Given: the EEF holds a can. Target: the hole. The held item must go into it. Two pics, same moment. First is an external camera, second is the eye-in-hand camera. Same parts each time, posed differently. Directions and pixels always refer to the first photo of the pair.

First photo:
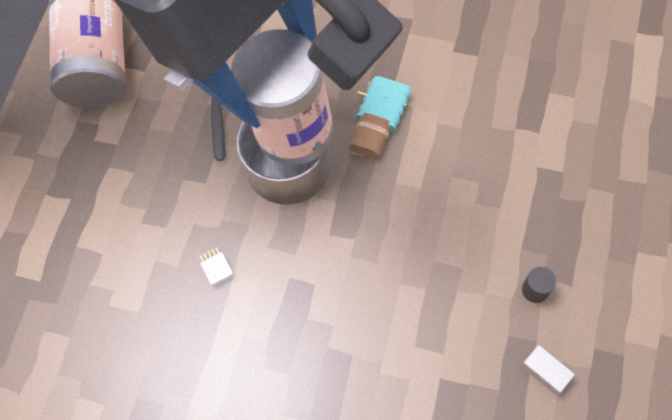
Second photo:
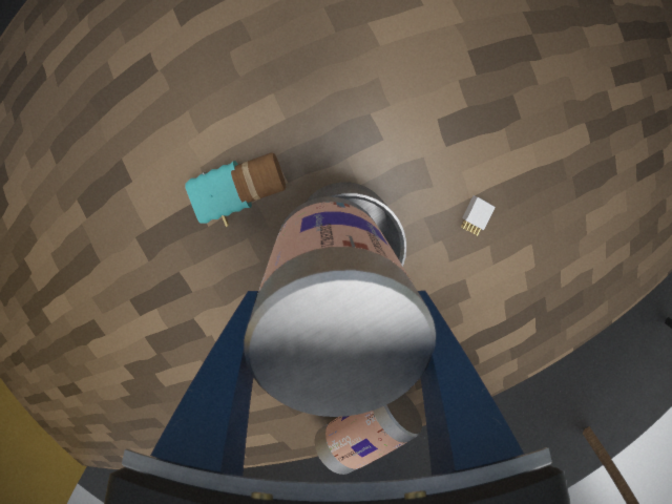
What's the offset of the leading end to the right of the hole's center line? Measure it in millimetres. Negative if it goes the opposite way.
+11.6
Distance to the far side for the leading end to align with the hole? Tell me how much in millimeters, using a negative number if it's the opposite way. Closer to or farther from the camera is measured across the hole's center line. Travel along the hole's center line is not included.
-4.1
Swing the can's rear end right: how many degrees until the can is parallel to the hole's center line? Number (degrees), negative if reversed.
+3

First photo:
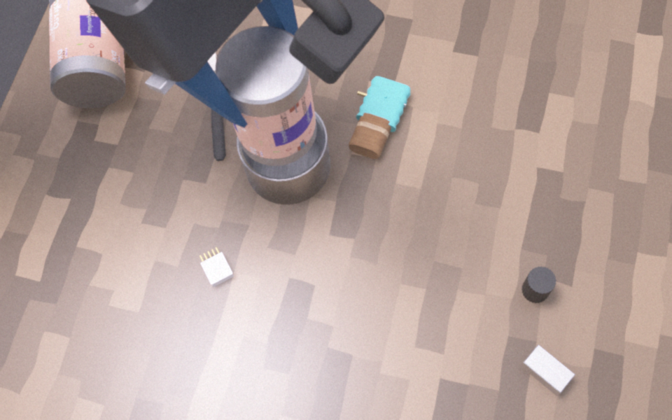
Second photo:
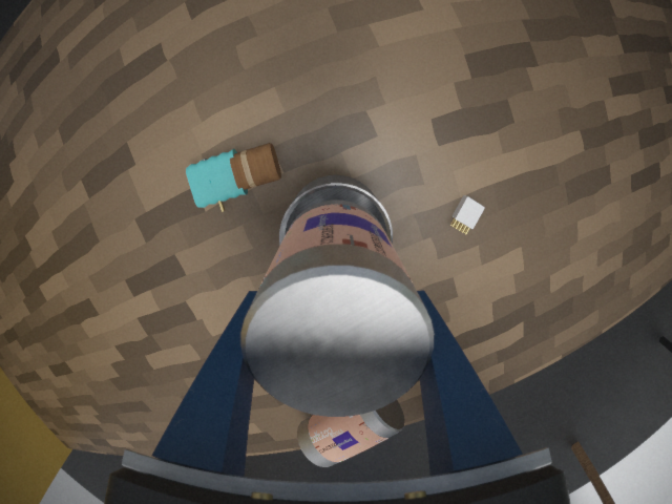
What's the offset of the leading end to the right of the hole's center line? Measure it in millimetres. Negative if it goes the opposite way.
-1.6
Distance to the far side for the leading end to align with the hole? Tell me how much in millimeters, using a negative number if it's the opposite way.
-2.1
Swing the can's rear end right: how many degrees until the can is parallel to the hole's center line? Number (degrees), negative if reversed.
0

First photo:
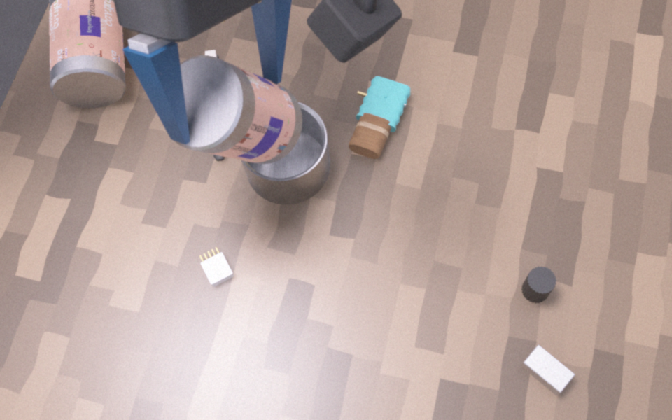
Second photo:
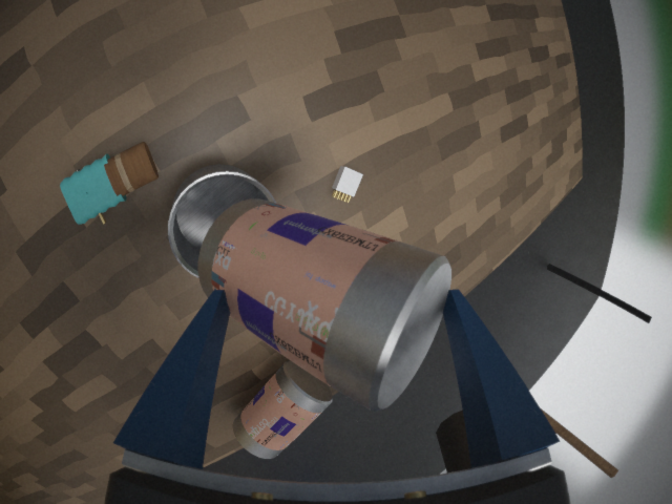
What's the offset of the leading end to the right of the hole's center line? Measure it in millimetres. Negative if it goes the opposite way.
-8.6
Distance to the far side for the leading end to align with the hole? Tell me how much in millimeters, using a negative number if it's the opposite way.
+0.3
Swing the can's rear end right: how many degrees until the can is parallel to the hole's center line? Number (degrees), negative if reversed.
+23

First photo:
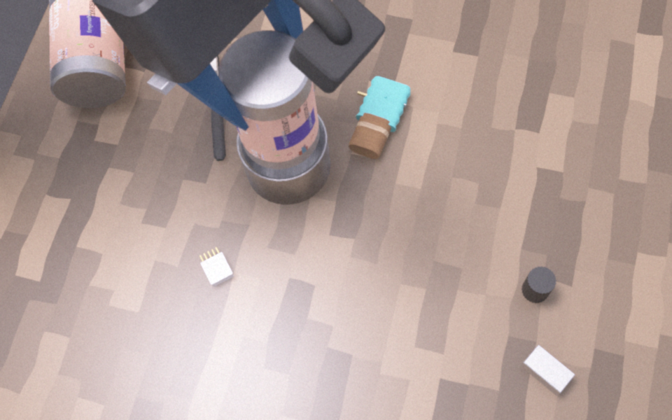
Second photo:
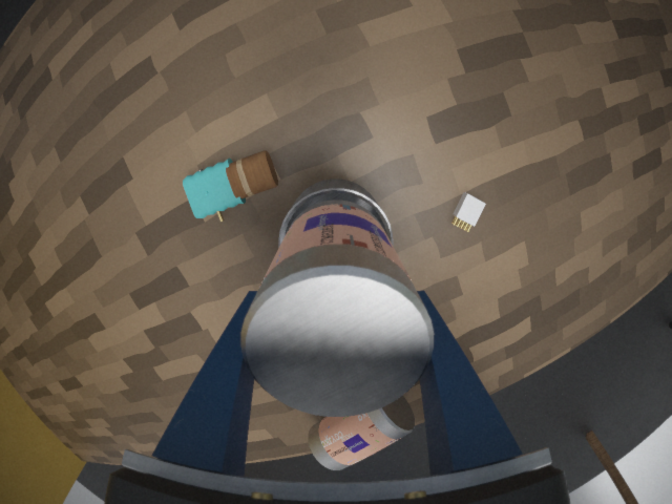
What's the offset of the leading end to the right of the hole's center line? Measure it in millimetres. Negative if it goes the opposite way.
0.0
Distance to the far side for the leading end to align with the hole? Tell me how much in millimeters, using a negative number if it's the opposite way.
0.0
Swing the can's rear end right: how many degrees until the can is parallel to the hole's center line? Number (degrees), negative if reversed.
0
